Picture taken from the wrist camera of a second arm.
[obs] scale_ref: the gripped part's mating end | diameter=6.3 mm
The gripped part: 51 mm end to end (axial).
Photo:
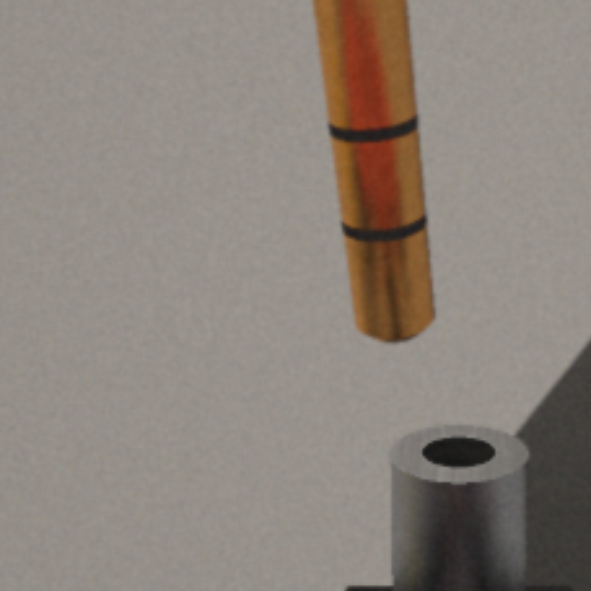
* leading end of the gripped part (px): (396, 328)
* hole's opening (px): (458, 452)
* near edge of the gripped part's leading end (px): (395, 343)
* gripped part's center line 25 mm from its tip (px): (360, 7)
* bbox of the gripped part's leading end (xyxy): [368, 313, 424, 343]
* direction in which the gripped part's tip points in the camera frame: [0.07, 0.91, 0.40]
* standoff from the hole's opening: 1.3 cm
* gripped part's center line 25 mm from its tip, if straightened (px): (392, 2)
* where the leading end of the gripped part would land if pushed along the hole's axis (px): (397, 487)
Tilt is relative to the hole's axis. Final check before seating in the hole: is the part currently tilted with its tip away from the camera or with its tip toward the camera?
It is tilted with its tip 15° away from the camera.
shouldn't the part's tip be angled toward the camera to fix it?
yes
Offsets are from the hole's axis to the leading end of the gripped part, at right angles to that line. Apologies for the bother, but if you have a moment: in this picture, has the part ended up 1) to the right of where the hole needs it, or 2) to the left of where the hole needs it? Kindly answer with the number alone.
2
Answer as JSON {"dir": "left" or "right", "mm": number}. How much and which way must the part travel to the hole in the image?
{"dir": "right", "mm": 5}
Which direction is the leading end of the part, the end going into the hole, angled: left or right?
right
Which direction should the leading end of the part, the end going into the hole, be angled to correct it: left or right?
left
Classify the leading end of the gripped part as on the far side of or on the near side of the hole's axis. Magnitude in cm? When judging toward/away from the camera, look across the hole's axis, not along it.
near side, 0.7 cm
